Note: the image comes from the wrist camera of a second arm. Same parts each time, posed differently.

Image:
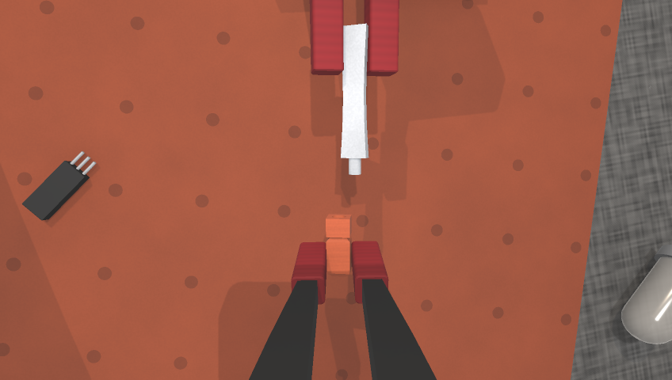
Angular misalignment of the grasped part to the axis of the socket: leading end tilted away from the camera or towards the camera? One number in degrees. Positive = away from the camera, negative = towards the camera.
0
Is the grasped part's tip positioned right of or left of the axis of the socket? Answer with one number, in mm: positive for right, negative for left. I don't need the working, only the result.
+6.3
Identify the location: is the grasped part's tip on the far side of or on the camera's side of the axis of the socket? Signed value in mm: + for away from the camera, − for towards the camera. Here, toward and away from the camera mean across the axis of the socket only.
-0.8
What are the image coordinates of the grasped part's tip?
[354, 174]
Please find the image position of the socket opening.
[338, 216]
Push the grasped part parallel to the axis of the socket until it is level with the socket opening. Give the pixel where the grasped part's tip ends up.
[354, 217]
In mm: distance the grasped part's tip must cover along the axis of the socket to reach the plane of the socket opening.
16.8 mm

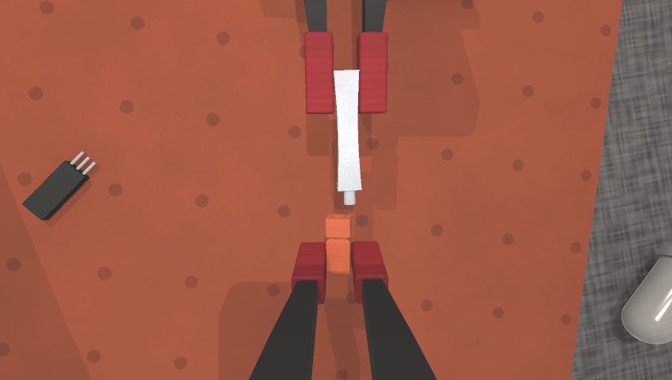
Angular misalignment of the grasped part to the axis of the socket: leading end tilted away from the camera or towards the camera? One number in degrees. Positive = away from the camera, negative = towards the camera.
+5
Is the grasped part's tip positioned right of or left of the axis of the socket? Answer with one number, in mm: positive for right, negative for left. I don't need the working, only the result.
+4.4
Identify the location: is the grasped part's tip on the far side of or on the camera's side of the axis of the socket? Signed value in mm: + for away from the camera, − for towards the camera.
+10.2
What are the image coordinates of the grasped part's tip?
[349, 203]
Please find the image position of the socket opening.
[338, 216]
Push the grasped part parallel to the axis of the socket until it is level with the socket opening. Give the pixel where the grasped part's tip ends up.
[349, 210]
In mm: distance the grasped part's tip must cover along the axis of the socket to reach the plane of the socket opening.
3.0 mm

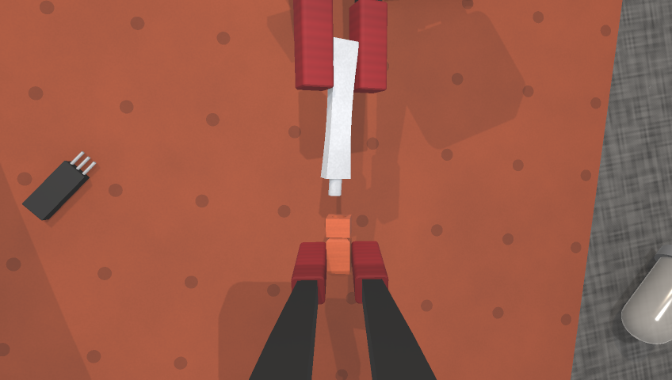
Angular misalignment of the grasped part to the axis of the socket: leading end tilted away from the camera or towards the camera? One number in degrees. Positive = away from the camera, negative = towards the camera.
0
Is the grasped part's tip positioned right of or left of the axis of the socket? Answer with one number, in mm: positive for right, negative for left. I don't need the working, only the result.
-1.5
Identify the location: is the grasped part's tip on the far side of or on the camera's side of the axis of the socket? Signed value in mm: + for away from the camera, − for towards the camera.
-8.8
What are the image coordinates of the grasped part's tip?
[334, 195]
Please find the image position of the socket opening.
[338, 216]
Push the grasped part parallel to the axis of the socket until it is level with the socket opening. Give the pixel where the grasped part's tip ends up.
[335, 222]
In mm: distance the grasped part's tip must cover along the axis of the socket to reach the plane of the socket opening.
10.2 mm

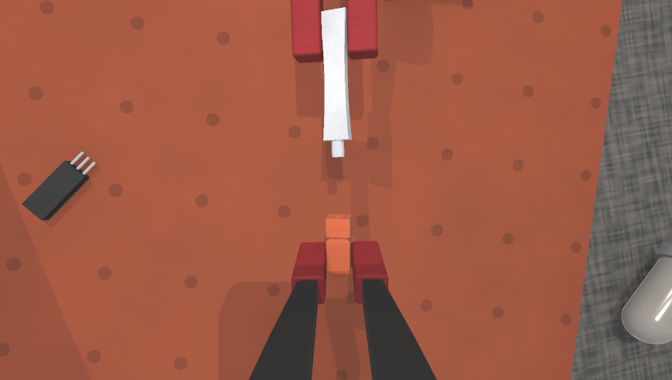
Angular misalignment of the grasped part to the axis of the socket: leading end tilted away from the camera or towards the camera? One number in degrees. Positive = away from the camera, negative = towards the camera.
-5
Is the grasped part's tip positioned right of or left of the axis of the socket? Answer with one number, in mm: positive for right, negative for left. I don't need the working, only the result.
-0.1
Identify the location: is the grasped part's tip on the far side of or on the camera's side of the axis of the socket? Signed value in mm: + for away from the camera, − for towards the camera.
-1.5
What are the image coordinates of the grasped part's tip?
[338, 157]
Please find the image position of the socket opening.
[338, 216]
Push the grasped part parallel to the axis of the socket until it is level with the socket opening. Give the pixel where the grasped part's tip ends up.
[338, 217]
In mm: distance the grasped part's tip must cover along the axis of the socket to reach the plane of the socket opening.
23.5 mm

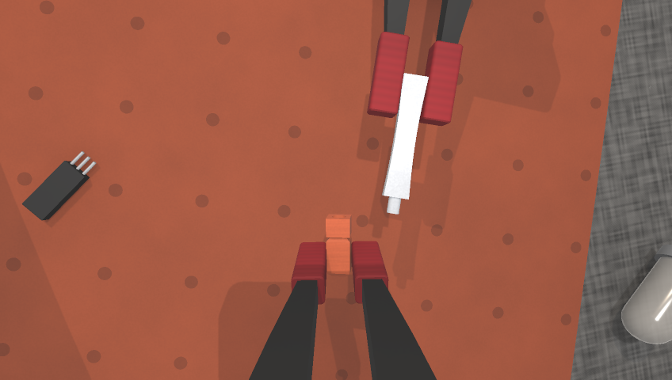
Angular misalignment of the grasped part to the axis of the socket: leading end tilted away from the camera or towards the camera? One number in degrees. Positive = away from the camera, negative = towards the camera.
-8
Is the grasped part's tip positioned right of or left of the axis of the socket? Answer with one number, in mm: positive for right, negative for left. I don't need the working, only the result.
+20.9
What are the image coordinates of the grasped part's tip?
[392, 213]
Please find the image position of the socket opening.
[338, 216]
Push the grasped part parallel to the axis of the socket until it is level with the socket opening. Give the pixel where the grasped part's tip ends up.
[392, 216]
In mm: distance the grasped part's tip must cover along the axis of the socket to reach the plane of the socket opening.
1.4 mm
